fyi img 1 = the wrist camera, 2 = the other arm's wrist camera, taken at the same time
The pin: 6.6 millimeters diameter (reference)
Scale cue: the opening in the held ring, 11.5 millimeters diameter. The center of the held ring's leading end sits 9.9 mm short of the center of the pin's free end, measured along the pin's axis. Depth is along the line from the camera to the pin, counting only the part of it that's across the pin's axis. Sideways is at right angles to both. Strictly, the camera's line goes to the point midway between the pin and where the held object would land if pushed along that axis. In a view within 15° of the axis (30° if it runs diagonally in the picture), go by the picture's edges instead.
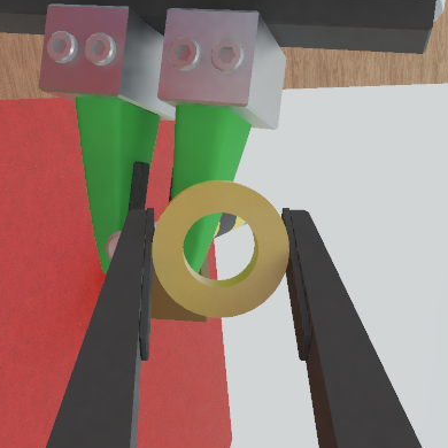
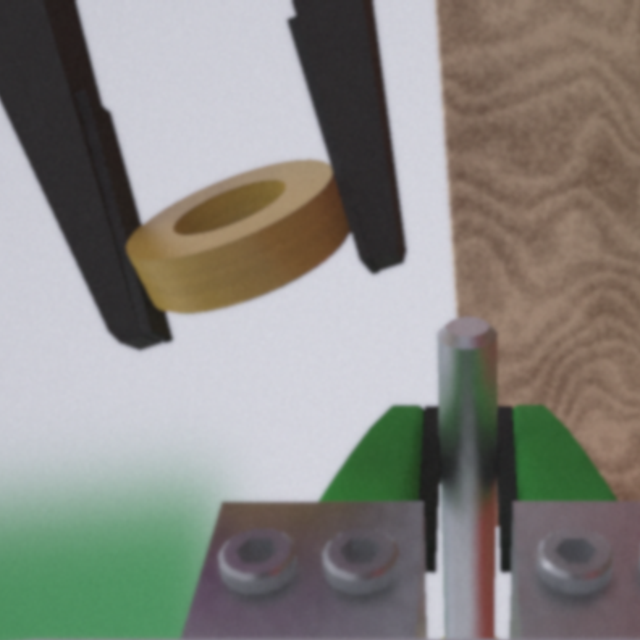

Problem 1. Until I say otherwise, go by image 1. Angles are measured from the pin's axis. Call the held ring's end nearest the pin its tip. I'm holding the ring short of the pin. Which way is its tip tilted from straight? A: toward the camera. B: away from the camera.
B
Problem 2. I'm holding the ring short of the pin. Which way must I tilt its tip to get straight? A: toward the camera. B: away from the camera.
A
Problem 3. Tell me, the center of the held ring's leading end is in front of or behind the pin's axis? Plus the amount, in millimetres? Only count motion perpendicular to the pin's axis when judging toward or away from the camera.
In front, 21 mm
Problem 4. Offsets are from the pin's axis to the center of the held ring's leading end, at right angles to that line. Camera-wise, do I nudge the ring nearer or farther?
farther
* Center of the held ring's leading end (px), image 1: (218, 244)
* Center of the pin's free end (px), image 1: (119, 249)
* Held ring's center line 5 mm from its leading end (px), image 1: (220, 249)
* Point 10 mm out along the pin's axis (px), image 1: (97, 256)
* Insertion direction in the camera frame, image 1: [0.29, -0.05, 0.96]
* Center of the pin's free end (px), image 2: (467, 326)
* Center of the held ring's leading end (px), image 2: (254, 260)
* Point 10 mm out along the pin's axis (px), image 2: (466, 239)
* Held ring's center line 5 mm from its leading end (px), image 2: (233, 214)
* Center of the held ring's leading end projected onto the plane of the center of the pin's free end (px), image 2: (265, 349)
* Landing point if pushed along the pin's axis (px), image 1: (232, 237)
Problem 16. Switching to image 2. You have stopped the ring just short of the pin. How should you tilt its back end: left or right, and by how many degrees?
Right, 17°
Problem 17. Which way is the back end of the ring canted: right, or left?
It's canted left.
